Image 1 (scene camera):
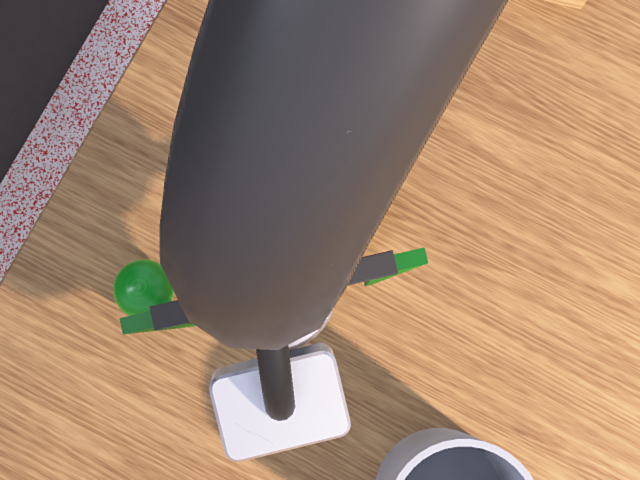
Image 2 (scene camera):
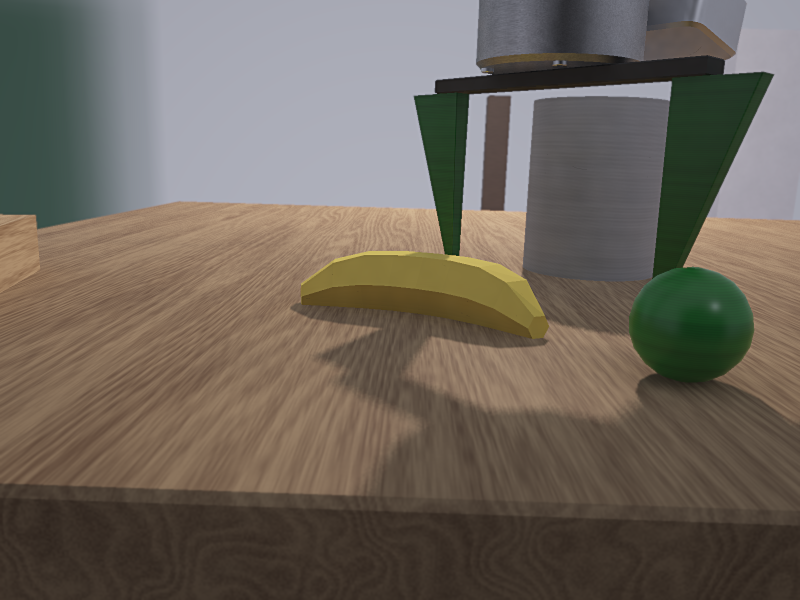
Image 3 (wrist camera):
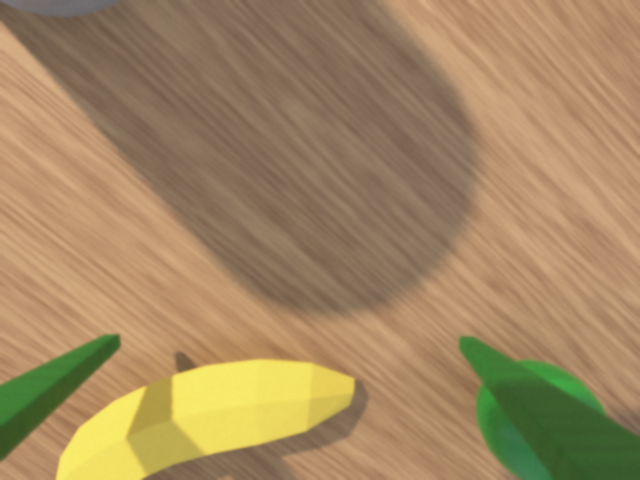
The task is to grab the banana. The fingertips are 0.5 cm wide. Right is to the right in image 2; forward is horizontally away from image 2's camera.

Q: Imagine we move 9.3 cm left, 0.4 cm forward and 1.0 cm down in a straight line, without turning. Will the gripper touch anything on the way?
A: No
